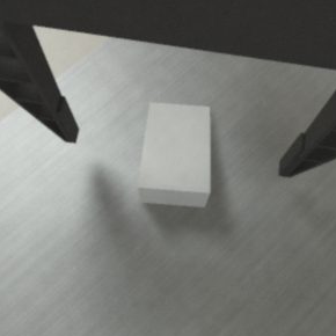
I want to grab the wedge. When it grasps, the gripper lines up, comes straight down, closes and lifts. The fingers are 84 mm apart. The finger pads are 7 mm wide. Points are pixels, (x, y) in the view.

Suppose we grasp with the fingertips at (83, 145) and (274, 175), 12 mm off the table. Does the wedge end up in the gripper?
Yes.
